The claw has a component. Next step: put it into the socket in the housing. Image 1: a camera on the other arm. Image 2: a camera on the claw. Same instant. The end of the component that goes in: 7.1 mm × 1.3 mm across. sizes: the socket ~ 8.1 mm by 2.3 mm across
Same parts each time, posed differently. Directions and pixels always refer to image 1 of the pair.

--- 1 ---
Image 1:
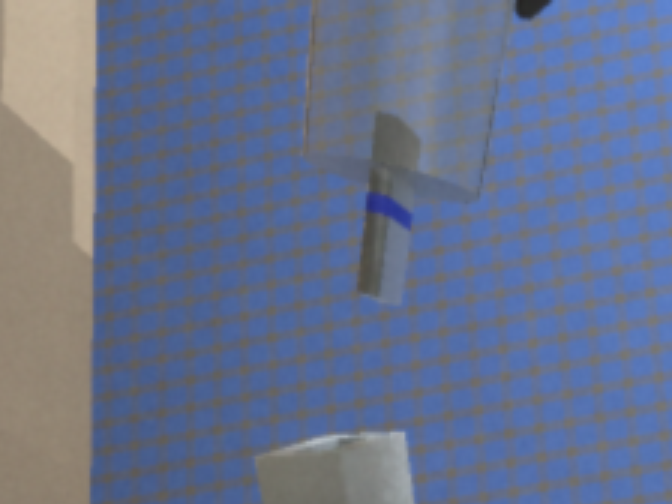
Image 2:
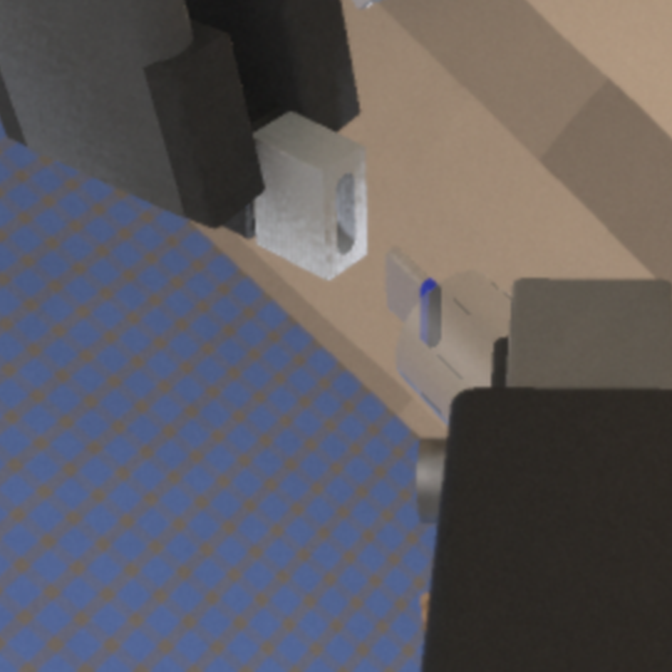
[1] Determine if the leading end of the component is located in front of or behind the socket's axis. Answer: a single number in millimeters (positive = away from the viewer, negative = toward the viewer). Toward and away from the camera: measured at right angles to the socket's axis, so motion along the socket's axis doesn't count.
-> -1.6
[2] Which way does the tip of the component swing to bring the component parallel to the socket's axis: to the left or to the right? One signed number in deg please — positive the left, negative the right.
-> -15
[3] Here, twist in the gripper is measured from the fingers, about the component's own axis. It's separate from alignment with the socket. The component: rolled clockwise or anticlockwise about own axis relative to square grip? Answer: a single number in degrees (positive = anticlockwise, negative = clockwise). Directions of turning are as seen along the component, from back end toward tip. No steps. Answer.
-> -1
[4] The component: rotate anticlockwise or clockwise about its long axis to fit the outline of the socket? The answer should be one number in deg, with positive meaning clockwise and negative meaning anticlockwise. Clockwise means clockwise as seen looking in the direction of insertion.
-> 7
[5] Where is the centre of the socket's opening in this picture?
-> (333, 443)
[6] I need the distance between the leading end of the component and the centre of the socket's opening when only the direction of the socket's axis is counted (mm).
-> 8.4

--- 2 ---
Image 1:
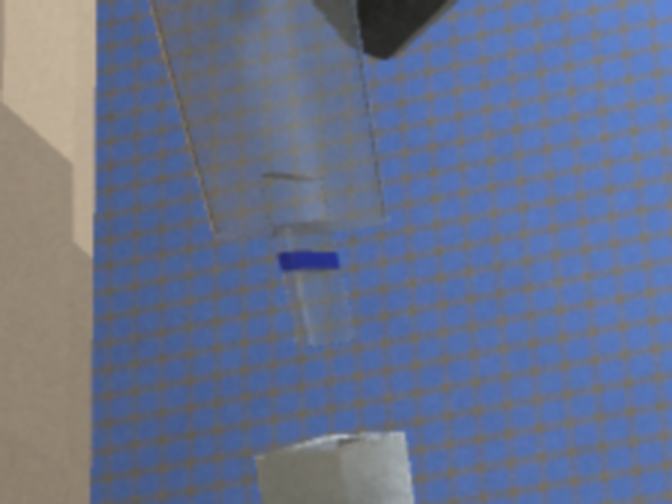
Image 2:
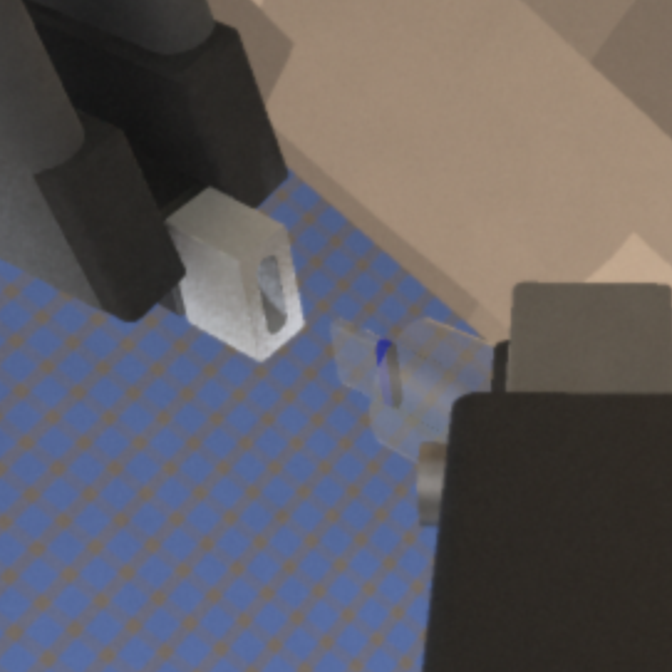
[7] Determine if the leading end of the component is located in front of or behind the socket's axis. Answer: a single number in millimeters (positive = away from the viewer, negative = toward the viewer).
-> 3.5
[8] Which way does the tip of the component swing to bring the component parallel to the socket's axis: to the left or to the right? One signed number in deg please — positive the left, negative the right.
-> 3
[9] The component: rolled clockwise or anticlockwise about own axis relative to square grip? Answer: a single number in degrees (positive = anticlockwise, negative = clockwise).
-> 0
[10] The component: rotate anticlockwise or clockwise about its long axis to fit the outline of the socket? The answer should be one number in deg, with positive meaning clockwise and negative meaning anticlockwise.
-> 0
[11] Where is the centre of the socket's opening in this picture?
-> (333, 443)
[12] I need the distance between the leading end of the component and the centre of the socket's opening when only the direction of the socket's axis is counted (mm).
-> 5.9

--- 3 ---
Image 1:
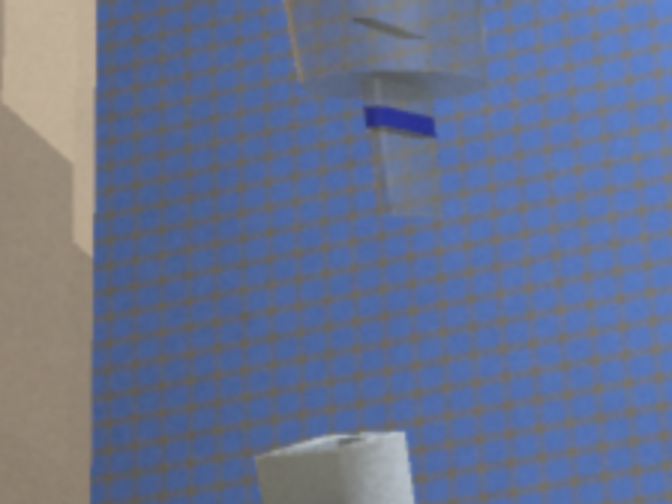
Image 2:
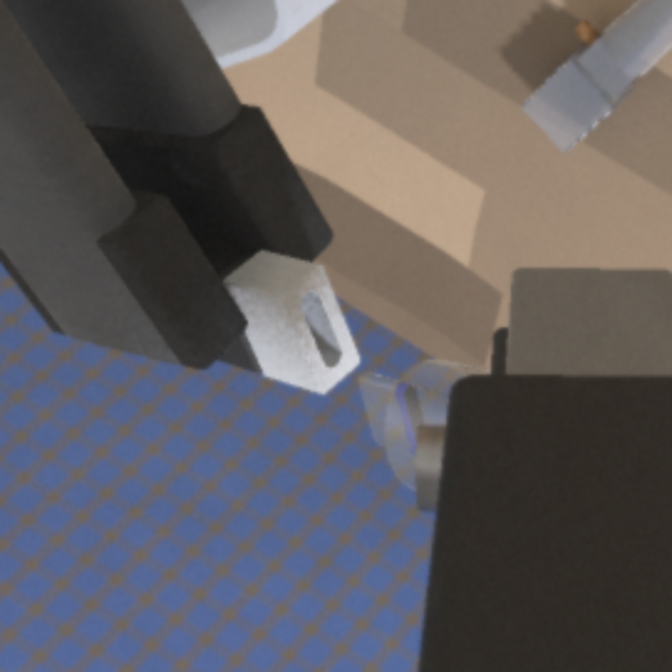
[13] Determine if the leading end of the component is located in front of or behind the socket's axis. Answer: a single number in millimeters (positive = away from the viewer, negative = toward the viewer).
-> -2.3
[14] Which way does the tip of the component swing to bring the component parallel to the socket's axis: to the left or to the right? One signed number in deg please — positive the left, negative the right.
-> 0
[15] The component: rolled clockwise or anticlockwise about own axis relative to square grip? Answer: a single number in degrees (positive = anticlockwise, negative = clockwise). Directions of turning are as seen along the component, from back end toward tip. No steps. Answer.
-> -7
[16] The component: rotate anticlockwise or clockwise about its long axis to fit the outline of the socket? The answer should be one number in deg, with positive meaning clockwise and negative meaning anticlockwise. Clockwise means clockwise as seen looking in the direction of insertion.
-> -7
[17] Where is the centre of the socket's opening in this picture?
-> (333, 443)
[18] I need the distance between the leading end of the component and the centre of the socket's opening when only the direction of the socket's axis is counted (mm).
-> 13.0
